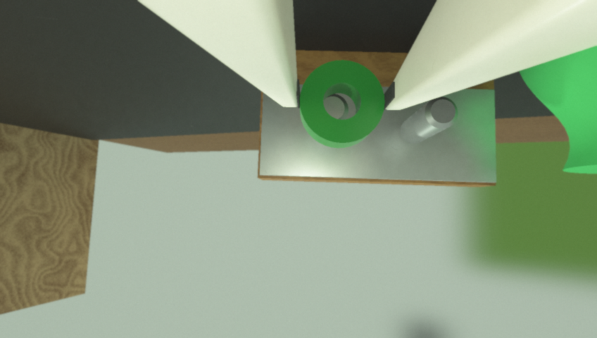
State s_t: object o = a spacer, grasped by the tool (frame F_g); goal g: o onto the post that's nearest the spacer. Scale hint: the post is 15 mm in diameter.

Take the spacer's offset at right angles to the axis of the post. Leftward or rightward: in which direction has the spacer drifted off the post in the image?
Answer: Rightward

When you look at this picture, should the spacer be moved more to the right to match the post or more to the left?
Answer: left
